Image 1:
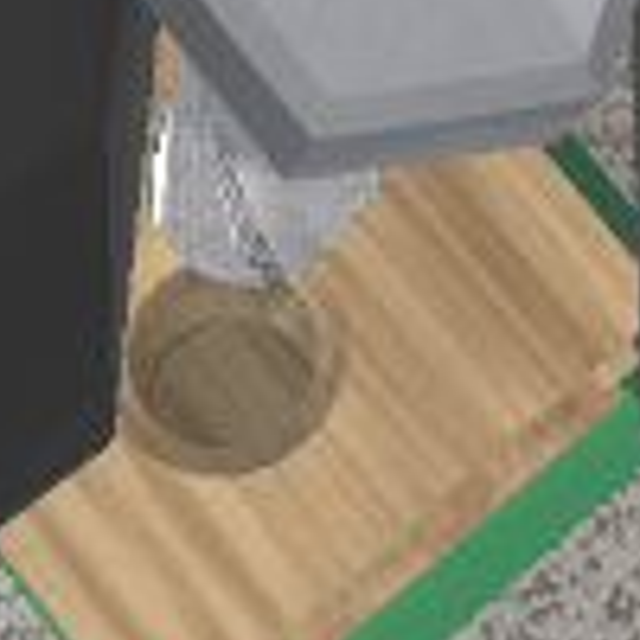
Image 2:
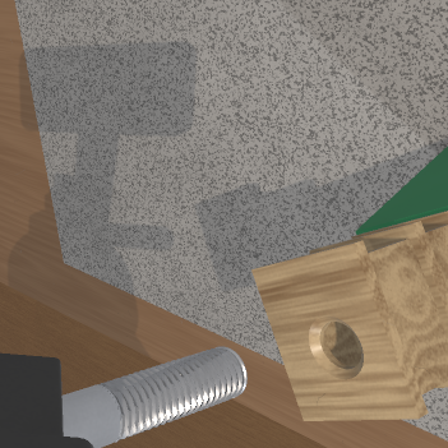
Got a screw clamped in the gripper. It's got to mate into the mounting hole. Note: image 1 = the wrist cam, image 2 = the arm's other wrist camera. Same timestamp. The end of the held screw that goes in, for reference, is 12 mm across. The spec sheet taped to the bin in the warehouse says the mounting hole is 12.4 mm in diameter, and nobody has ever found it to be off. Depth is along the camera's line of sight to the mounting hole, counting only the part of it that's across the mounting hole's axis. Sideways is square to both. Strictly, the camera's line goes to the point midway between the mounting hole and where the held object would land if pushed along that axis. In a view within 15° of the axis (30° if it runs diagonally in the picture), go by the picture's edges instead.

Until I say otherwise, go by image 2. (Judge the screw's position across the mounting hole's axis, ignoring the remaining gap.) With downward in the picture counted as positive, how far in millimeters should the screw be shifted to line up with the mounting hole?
+4.8 mm
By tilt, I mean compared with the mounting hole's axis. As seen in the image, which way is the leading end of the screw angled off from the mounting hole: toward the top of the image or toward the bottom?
bottom
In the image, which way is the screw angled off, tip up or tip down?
Tip down
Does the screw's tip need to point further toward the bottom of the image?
No
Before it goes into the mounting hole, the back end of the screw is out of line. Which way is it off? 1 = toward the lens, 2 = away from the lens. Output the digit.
1
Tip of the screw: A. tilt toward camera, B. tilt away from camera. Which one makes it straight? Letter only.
A
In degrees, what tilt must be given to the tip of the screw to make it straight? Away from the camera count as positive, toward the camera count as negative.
-6°
